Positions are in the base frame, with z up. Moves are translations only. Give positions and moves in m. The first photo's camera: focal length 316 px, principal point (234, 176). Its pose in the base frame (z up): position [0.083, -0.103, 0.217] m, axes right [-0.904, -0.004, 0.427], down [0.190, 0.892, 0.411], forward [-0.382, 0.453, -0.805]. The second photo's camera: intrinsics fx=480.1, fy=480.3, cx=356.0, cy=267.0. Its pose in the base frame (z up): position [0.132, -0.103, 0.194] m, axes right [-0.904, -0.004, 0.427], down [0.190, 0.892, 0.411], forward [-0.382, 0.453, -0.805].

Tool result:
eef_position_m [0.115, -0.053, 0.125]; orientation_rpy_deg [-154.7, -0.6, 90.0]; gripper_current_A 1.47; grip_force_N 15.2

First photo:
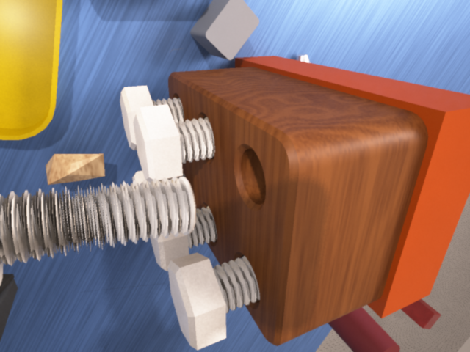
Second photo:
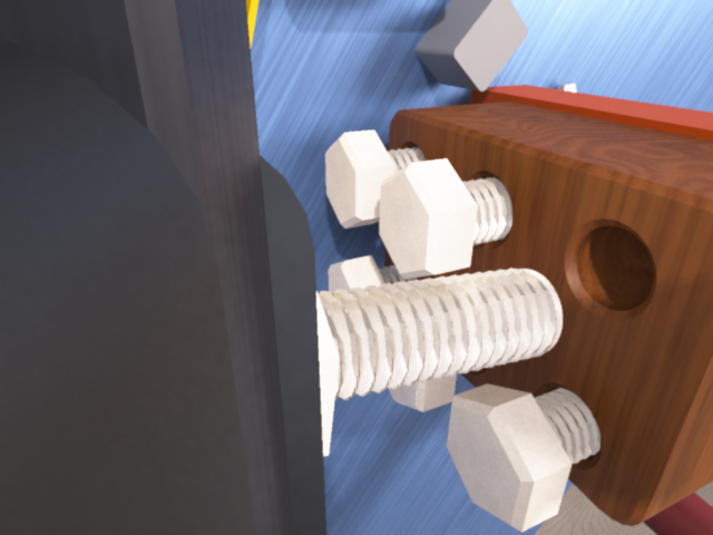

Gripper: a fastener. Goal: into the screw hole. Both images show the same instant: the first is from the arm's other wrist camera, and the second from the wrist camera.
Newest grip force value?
15.2 N

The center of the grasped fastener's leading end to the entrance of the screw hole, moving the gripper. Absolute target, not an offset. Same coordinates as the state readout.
[0.091, -0.058, 0.124]

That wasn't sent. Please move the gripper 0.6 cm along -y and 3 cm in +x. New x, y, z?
[0.145, -0.059, 0.125]
